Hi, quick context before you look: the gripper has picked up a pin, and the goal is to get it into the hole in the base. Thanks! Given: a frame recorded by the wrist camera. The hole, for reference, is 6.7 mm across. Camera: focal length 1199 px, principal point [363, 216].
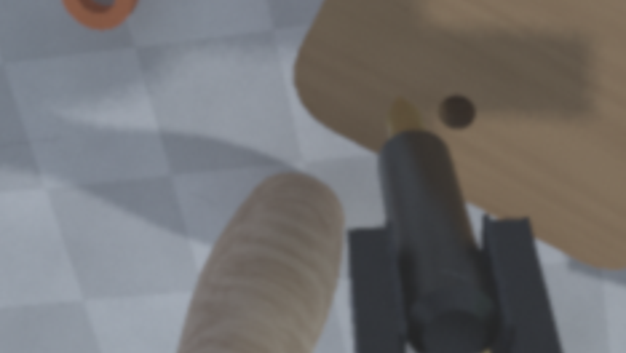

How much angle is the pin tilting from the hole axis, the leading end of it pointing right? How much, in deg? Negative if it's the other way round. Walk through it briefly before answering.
Leading end at [399, 98]
50 mm back along its center line: [433, 244]
If it were straight, that would be at [356, 245]
The difference has a component of 74.8 px right
At about 7.42 px/mm, that's 74.8 / 7.42 = 10.1 mm
Its tail end leans asin(10.1 / 50) = 12° that way, so its leading end points left
Final answer: -12
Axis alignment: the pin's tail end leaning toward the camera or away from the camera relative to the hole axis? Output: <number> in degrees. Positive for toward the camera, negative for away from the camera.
3
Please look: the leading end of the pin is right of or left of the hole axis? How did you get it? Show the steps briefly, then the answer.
Leading end at [399, 98], hole at [457, 112]
Gap along the axis ≈ 4.7 mm
Pushed straight in, it lands at [402, 87]
Its miss has a component of 59.0 px left
Scale that way ≈ 5.73 px/mm
Offset = 59.0 / 5.73 = 10.3 mm
Final answer: Left
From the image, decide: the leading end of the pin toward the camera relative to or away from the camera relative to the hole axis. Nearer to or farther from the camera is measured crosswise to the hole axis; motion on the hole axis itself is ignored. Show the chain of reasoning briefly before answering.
Leading end at [399, 98], hole at [457, 112]
Gap along the axis ≈ 4.7 mm
Pushed straight in, it lands at [402, 87]
Its miss has a component of 12.3 px toward the camera
Scale that way ≈ 5.25 px/mm
Offset = 12.3 / 5.25 = 2.3 mm
Final answer: Toward
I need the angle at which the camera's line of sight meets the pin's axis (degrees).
24
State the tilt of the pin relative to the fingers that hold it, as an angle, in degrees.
15
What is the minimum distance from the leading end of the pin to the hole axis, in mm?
10.6
